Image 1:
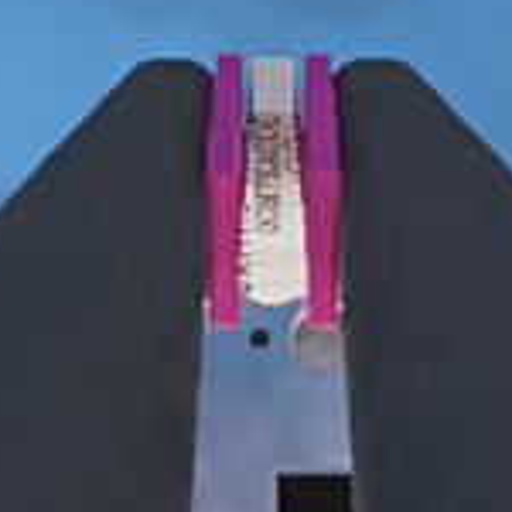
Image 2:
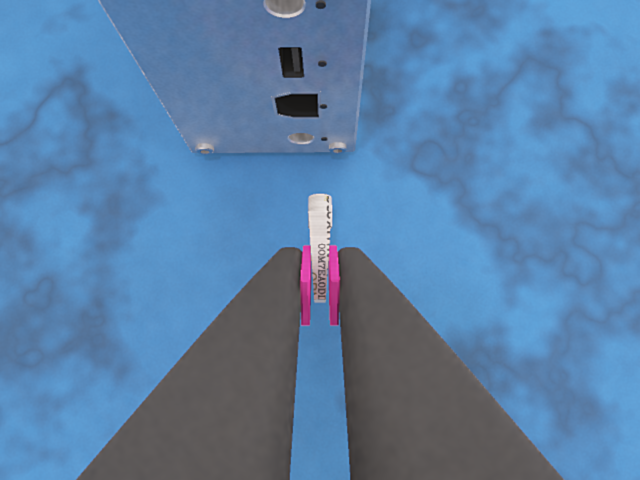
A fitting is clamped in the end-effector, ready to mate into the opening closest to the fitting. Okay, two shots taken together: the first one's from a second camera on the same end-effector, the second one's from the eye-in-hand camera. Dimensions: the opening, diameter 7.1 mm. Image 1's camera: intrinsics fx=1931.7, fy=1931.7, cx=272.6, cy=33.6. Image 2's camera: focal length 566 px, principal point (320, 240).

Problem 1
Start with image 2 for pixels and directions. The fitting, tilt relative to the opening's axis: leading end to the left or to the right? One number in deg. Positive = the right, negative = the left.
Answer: 0

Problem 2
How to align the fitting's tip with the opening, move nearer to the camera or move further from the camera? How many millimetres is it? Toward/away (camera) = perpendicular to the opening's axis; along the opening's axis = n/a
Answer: 3.4 mm further

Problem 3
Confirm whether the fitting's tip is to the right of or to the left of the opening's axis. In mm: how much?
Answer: 5.4 mm right

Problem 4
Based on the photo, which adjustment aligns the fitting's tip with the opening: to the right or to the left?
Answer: Left

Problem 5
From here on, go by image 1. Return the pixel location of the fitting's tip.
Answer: (273, 272)

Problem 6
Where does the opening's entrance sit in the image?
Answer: (329, 338)

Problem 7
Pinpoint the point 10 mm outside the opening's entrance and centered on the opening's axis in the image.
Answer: (332, 288)

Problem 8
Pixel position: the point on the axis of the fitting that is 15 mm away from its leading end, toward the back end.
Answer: (273, 182)

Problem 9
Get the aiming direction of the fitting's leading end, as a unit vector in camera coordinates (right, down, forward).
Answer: [0.00, 0.59, 0.81]

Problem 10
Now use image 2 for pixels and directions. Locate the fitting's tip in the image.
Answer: (319, 197)

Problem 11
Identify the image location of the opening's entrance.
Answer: (301, 138)

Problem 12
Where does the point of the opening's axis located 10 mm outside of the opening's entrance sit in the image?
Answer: (300, 170)

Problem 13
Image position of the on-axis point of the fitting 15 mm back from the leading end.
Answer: (319, 250)

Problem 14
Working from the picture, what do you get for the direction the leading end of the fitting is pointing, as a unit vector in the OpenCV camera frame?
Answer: [0.00, -0.97, 0.24]

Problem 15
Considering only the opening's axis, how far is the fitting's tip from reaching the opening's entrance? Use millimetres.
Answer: 19.1 mm

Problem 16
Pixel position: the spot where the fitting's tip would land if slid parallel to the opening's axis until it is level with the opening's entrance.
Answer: (319, 133)

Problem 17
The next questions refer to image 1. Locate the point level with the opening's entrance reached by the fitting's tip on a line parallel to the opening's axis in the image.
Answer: (273, 369)

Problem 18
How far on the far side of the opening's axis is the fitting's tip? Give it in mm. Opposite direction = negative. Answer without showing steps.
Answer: -3.5

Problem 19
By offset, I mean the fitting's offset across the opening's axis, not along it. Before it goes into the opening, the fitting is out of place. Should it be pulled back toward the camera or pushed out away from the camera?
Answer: Pushed out
